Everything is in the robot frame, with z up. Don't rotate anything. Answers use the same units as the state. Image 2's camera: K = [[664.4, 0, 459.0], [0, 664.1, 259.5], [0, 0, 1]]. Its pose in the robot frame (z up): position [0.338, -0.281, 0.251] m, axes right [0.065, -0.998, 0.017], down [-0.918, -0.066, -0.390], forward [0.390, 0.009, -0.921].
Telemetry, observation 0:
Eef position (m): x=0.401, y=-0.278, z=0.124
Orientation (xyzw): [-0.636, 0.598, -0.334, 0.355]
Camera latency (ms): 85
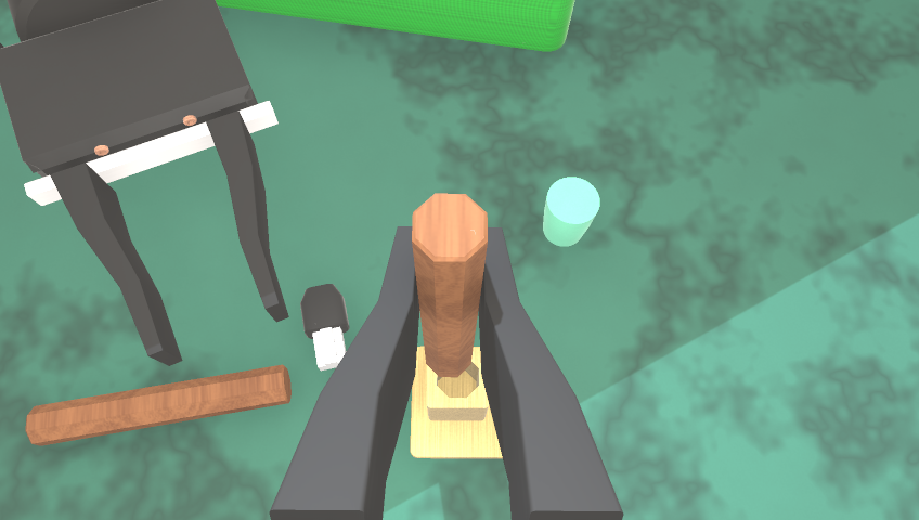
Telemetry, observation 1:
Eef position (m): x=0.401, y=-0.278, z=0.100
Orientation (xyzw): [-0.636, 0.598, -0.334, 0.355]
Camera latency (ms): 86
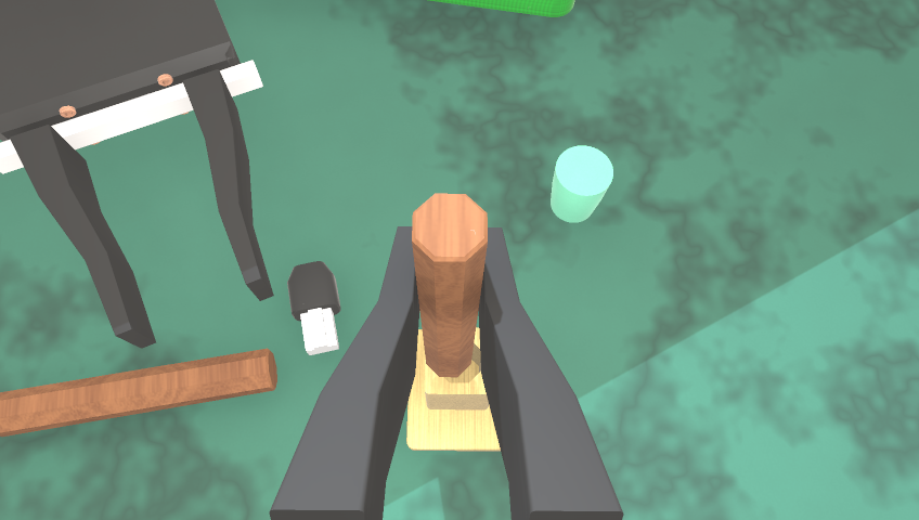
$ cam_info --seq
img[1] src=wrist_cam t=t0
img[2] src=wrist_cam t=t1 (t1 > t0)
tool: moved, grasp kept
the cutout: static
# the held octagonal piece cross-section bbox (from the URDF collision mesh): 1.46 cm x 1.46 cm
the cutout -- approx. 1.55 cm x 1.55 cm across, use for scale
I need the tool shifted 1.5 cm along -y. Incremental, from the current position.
x=0.000, y=-0.015, z=0.000

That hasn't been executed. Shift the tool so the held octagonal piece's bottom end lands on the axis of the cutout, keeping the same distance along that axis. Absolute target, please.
x=0.401, y=-0.282, z=0.100

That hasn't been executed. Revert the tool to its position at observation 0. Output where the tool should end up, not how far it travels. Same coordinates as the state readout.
x=0.401, y=-0.278, z=0.124
